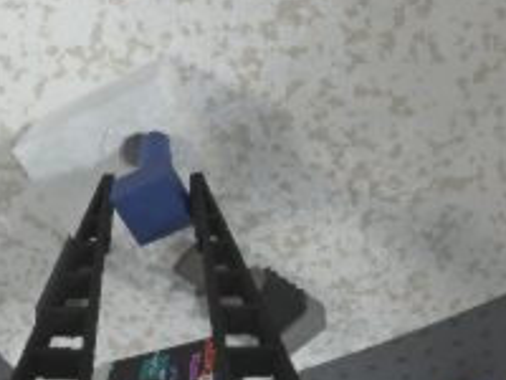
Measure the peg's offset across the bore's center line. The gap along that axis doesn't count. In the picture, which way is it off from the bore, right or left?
right
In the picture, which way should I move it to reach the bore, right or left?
left
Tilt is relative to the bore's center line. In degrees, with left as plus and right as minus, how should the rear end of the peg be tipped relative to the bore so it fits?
+7°
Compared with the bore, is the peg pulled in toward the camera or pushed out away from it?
Pulled in
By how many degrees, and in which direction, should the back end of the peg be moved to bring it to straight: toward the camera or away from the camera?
2°, away from the camera
